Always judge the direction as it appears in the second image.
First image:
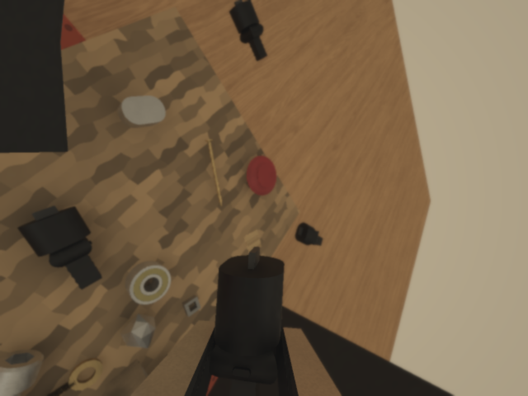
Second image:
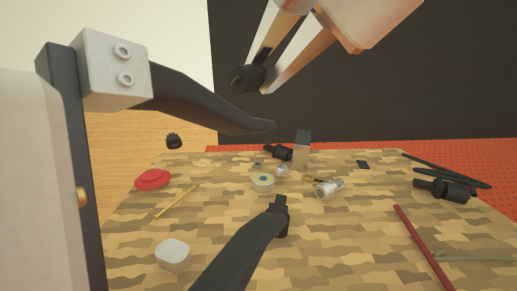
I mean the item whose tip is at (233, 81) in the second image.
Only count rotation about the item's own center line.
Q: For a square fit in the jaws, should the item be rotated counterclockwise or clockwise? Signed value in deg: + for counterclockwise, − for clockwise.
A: 7
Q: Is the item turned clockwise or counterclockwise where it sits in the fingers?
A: Clockwise
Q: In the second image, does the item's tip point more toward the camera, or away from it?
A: Toward
